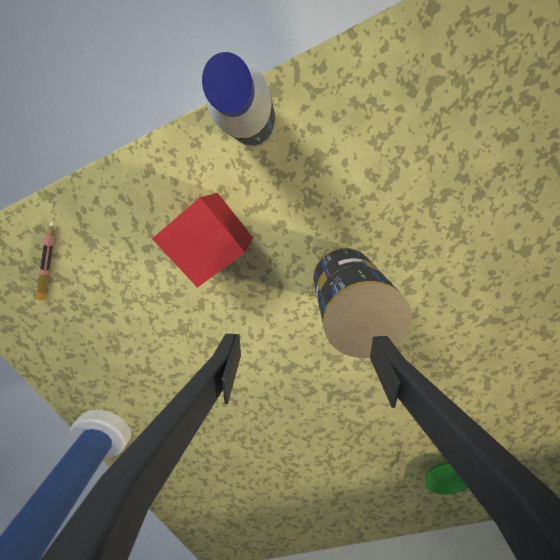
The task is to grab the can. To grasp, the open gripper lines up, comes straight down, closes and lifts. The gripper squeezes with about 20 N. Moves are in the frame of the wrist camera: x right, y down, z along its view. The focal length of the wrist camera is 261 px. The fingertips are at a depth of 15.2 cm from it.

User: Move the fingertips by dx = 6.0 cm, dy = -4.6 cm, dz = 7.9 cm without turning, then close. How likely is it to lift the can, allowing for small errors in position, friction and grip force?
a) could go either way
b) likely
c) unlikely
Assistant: c

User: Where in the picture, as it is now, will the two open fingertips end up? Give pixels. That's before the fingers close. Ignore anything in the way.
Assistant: (321, 270) and (408, 271)

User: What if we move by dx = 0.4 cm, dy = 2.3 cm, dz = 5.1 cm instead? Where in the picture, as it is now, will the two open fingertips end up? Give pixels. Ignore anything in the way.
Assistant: (255, 358) and (353, 360)

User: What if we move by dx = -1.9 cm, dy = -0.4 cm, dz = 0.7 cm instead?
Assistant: (210, 335) and (334, 337)

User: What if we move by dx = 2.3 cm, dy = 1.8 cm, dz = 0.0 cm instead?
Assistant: (278, 375) and (410, 378)

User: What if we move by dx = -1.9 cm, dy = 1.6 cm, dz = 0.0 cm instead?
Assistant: (208, 372) and (338, 375)
